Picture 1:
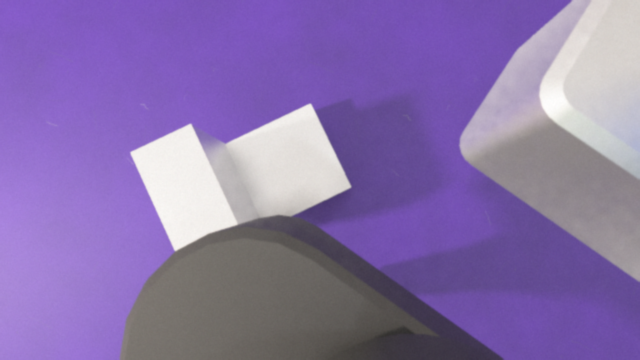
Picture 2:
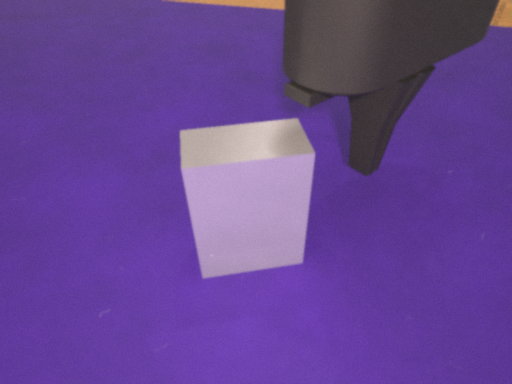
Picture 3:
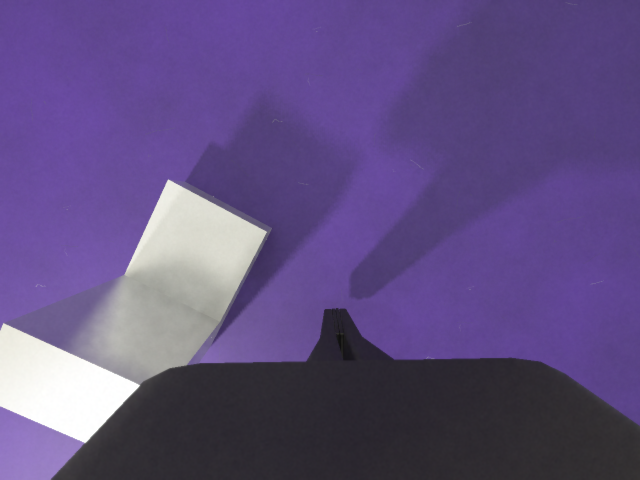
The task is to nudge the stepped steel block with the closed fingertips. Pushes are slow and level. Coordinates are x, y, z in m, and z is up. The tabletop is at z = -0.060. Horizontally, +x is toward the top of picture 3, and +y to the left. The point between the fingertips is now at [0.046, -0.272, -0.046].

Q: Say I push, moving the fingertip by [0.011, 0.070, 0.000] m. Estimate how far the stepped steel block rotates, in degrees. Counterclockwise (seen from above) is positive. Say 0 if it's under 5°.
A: 0

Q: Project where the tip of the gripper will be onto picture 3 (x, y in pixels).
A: [203, 302]

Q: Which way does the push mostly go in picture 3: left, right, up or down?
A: left

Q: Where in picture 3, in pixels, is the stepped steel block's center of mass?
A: [161, 307]

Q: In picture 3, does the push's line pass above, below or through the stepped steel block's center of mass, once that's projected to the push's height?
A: Through it
